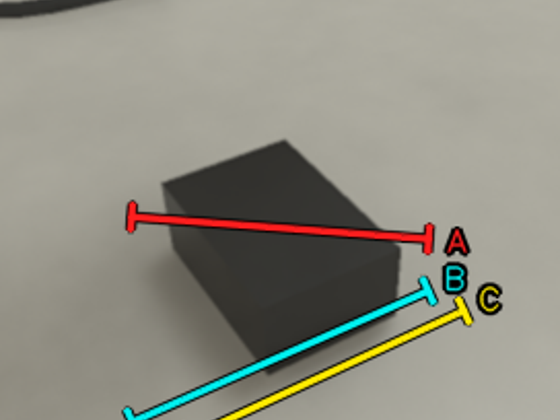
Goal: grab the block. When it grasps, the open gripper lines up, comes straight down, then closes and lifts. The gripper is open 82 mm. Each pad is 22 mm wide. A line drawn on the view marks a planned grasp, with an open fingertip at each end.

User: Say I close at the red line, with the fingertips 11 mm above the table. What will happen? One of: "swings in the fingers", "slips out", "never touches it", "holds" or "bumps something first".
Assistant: holds
